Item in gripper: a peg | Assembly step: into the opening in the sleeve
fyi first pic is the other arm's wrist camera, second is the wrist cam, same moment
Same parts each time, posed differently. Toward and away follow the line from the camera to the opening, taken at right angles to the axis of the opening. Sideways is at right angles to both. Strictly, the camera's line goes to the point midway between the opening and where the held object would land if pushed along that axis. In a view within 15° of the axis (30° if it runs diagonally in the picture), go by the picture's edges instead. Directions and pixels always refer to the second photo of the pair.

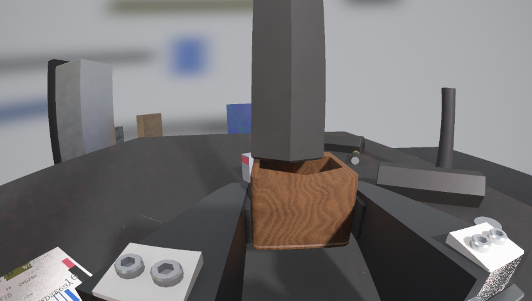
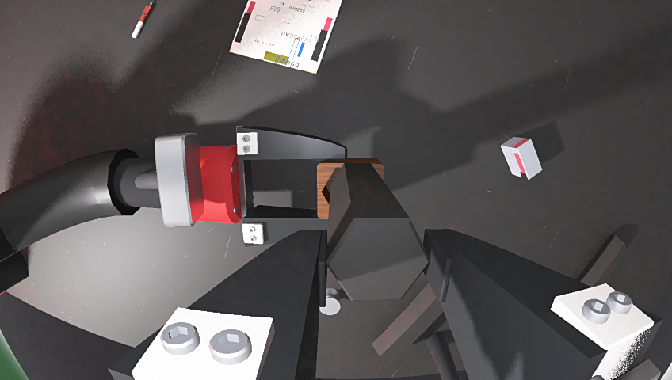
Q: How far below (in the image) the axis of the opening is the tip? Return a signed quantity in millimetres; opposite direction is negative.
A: -6.0

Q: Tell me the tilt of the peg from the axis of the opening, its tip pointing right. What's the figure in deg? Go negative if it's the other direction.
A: -1.8
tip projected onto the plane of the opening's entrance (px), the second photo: (356, 184)

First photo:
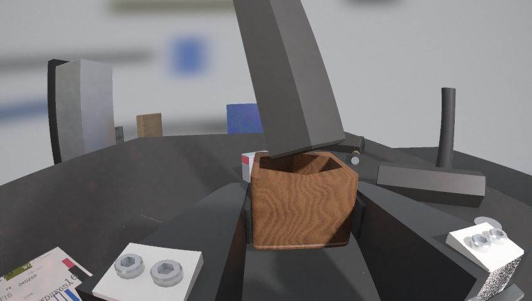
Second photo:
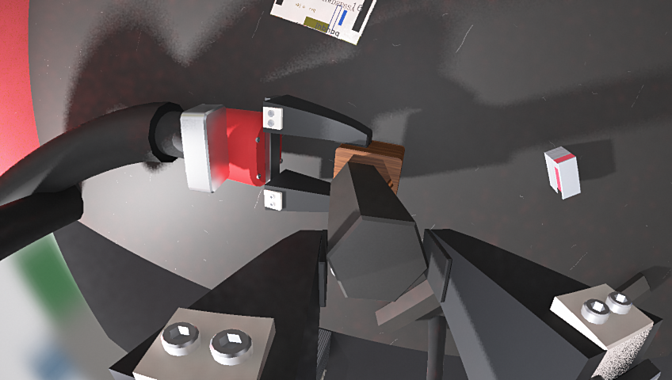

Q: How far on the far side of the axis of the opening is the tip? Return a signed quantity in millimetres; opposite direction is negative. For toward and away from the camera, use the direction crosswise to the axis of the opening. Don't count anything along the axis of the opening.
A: 4.2

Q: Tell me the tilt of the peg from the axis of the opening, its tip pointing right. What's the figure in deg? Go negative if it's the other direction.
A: -10.2
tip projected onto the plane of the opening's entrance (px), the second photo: (358, 181)
